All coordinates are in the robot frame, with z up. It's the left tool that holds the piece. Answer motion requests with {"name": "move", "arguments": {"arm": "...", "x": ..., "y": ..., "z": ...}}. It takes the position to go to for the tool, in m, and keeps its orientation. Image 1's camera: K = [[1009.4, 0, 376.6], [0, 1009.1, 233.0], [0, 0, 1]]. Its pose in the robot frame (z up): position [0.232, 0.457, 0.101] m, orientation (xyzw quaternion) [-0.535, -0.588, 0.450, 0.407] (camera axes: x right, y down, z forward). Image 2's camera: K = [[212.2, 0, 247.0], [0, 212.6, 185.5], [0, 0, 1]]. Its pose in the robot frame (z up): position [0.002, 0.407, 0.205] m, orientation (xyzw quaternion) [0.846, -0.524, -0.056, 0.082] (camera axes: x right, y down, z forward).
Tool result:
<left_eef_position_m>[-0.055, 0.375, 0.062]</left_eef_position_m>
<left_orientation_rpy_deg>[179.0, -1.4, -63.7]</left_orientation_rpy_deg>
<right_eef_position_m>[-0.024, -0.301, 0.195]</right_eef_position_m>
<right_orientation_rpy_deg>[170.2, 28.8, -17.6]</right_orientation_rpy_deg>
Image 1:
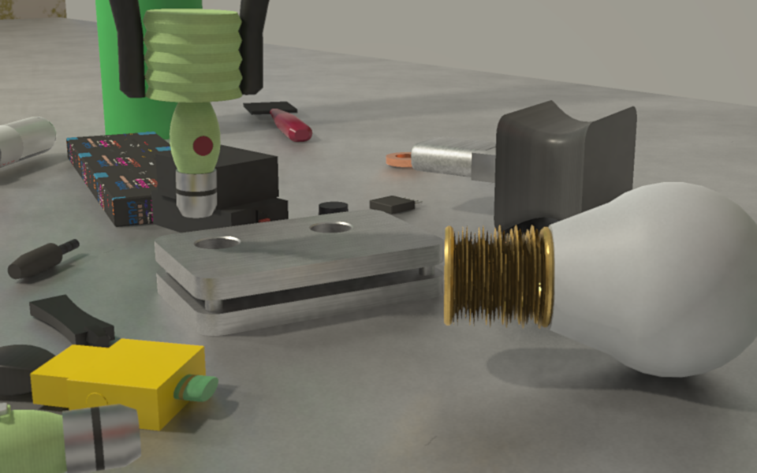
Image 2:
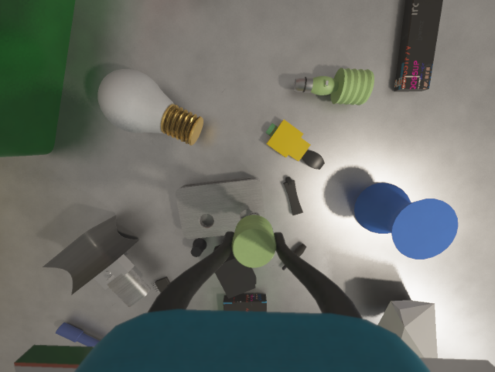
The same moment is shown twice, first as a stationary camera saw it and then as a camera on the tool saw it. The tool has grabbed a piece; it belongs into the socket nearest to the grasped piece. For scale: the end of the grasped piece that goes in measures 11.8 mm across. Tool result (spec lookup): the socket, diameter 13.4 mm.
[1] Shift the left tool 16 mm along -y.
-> {"name": "move", "arguments": {"arm": "left", "x": -0.055, "y": 0.359, "z": 0.062}}

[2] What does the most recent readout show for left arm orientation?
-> [179.0, -1.4, -63.7]
